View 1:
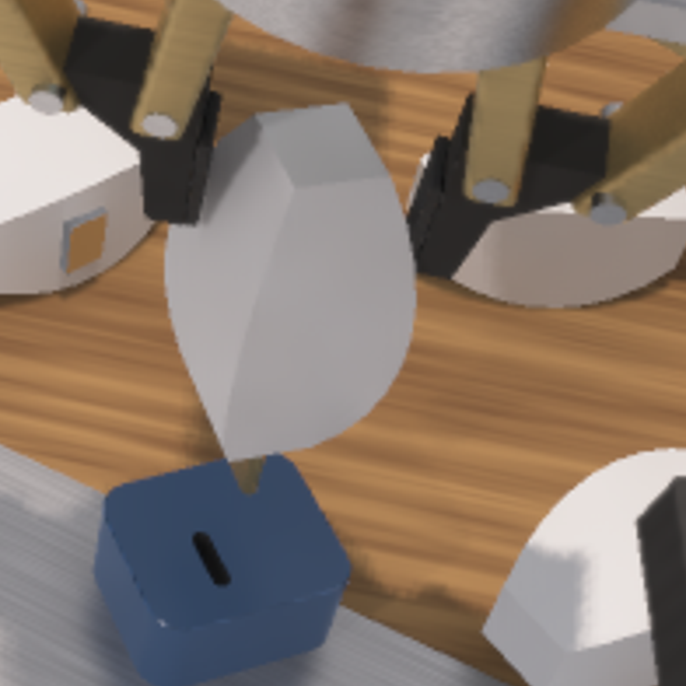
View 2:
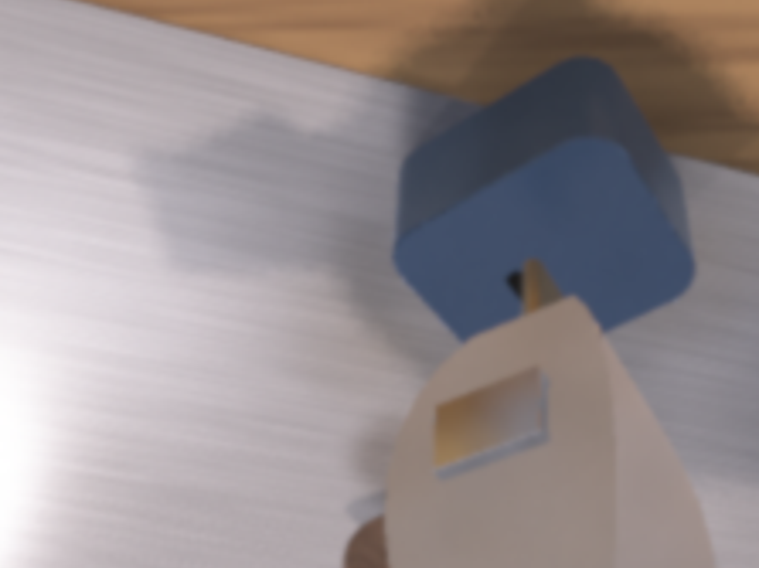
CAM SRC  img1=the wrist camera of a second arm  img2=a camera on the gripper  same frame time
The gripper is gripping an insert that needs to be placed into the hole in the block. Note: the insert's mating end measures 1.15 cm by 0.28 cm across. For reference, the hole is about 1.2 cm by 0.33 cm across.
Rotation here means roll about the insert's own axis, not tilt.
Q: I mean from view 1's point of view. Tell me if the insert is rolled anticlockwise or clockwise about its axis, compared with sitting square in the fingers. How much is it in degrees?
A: 27.5 deg anticlockwise

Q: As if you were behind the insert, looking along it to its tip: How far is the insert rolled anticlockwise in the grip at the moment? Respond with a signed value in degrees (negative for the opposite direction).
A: 27.5

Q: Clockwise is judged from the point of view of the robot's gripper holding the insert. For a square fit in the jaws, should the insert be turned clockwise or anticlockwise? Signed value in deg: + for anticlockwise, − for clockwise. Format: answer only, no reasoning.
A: -27.5

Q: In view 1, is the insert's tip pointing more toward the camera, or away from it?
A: away

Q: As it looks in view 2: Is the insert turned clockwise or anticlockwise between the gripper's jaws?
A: anticlockwise
